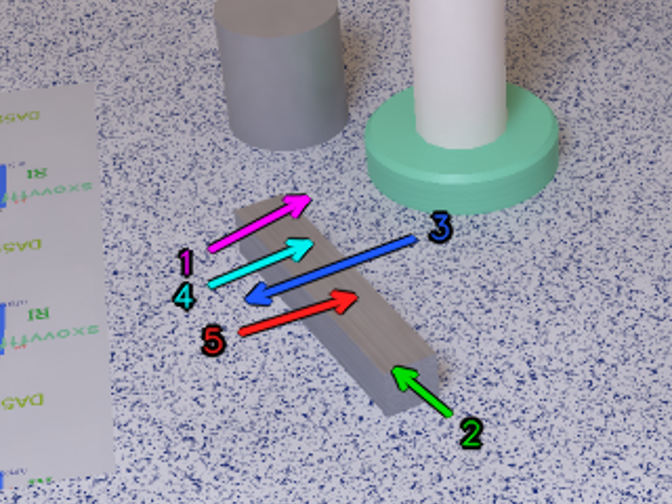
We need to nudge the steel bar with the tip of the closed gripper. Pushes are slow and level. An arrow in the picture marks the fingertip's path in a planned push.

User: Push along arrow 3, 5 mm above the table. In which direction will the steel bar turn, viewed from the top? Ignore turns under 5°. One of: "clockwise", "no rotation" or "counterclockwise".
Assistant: counterclockwise
